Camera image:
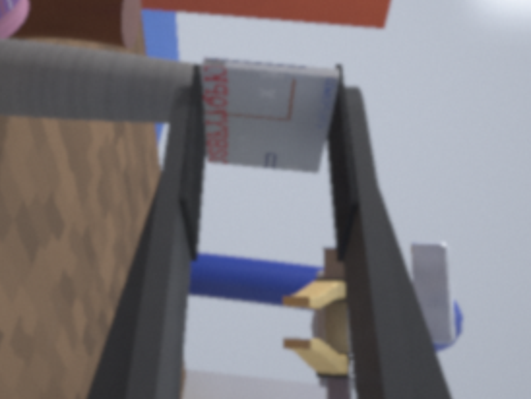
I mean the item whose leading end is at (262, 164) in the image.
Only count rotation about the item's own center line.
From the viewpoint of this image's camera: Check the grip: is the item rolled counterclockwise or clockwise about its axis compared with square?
clockwise
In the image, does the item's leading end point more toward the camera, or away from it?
away
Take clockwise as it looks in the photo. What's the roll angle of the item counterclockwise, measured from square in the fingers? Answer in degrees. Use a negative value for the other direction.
-4
